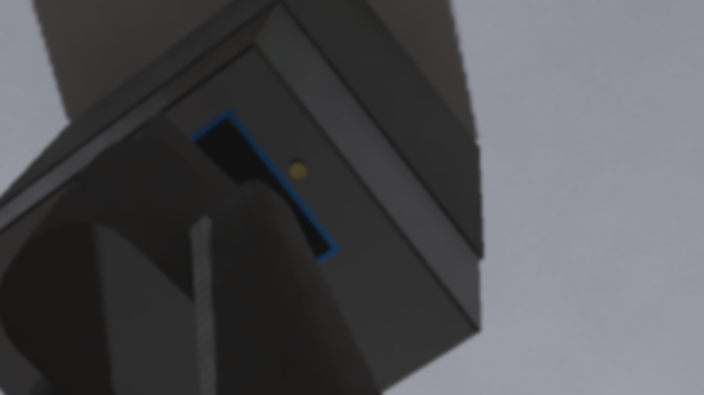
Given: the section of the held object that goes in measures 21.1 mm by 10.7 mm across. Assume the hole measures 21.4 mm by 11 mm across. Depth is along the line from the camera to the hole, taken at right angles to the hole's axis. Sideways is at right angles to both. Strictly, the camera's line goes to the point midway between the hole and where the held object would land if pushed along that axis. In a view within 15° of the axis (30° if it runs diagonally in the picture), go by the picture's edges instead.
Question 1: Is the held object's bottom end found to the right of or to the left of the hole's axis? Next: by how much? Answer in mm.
5.6 mm left
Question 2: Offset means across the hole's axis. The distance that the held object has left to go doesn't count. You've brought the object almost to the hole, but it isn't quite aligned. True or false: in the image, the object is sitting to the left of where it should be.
True
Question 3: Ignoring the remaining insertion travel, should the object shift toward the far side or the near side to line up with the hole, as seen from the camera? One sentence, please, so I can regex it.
It should shift toward the far side.
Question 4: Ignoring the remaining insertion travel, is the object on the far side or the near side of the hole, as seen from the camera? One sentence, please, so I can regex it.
It is on the near side.
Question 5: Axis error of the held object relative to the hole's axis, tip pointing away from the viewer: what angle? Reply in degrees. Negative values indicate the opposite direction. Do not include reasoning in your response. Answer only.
2
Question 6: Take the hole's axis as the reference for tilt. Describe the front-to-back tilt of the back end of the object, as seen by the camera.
Leaning toward the camera
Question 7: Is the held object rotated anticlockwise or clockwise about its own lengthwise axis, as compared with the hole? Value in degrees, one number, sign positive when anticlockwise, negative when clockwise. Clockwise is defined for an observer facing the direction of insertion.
8
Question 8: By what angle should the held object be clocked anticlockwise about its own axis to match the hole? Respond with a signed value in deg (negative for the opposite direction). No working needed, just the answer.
-8
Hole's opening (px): (246, 205)
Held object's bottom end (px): (194, 205)
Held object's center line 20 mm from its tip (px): (165, 265)
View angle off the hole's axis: 21 degrees
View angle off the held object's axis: 20 degrees
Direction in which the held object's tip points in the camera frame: [0.18, -0.20, 0.96]
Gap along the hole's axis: 17.7 mm
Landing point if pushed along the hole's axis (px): (219, 159)
